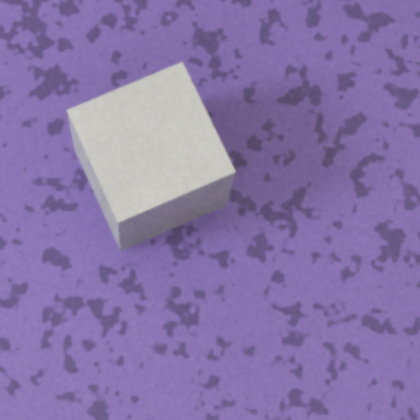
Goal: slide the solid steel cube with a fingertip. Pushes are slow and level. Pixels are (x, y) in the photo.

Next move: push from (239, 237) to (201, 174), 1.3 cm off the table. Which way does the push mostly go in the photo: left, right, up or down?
up

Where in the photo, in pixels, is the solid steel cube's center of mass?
(150, 159)

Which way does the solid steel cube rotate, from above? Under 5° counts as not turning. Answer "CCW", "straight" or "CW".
CCW
